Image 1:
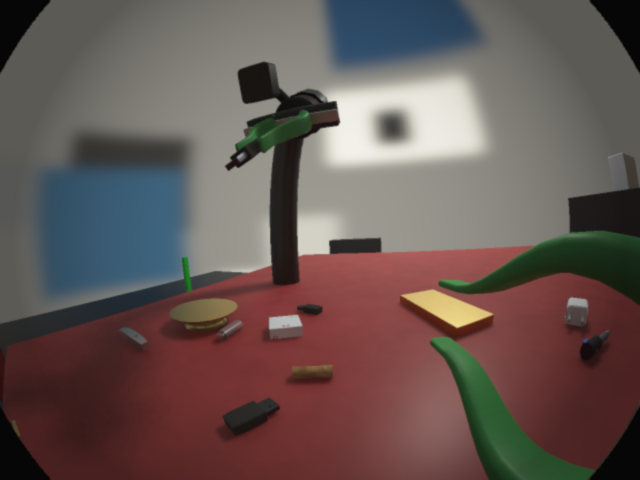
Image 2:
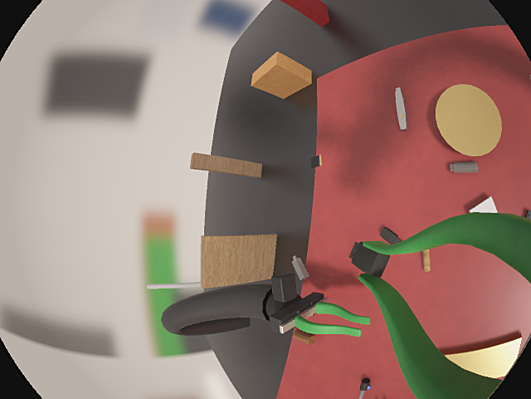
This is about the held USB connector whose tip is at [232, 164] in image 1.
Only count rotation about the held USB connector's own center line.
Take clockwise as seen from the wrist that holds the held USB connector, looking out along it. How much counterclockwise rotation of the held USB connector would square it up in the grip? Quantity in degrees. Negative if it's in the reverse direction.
19

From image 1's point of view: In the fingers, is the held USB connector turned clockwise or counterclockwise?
Counterclockwise

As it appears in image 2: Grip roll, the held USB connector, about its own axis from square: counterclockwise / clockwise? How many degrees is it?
Clockwise, 19°

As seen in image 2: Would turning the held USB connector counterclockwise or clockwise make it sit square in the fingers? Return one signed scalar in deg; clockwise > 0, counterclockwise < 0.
-19
